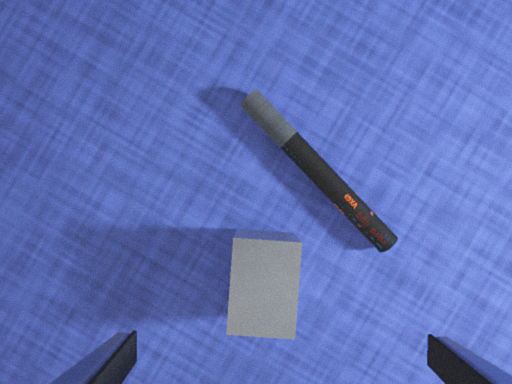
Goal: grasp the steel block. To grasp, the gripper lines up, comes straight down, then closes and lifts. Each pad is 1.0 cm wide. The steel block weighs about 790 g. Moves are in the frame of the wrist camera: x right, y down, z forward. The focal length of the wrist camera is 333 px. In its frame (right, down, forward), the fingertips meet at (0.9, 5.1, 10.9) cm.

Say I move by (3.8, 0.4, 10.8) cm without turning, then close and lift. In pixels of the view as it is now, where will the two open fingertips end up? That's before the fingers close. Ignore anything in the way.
(255, 276) and (400, 278)

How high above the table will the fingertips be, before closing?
2.2 cm

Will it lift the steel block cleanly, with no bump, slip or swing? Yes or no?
No

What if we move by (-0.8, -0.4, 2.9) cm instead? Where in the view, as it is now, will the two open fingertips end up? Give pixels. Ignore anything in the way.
(143, 302) and (371, 305)

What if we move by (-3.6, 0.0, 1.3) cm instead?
(51, 329) and (309, 332)

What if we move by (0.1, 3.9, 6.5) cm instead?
(184, 363) and (365, 365)

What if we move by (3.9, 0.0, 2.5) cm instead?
(256, 317) and (491, 319)

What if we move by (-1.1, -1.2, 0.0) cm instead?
(104, 310) and (393, 313)

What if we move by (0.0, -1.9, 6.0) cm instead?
(179, 254) and (366, 256)

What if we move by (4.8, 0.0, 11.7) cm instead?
(269, 266) and (408, 268)
